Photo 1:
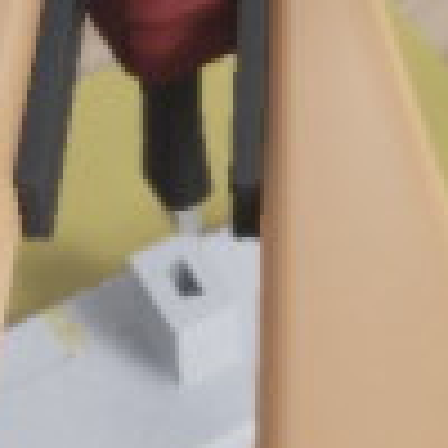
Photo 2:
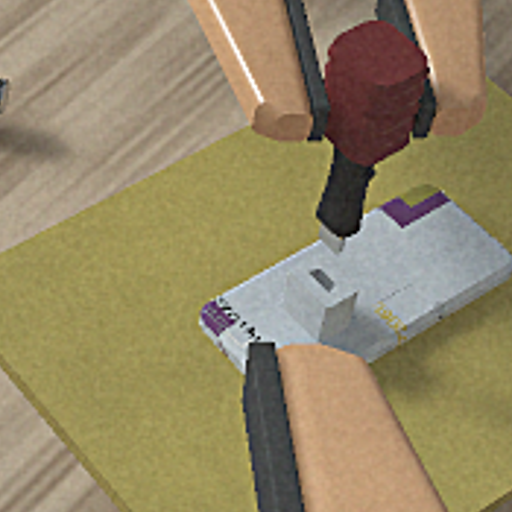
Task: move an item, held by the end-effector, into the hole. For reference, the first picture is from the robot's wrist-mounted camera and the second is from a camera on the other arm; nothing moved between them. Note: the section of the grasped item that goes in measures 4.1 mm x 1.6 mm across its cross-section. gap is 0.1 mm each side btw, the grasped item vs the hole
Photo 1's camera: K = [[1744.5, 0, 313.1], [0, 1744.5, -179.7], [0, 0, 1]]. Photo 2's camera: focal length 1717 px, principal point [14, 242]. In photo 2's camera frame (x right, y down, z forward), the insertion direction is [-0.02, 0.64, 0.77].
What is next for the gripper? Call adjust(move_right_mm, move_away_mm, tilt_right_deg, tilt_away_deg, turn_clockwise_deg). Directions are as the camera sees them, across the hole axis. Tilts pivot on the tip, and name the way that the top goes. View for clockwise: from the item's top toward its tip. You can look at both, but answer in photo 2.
adjust(0.0, 0.0, 0, 0, 0)
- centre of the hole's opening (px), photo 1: [183, 279]
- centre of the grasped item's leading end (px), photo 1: [179, 220]
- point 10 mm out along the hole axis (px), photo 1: [177, 202]
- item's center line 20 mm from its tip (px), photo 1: [167, 48]
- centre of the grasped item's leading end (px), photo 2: [332, 244]
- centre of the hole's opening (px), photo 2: [323, 279]
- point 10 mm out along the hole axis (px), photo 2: [335, 233]
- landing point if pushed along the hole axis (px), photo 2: [323, 279]
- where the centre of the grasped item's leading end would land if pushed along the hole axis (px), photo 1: [184, 279]

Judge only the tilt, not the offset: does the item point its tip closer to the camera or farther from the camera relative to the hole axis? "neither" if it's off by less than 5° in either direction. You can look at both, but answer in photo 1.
neither
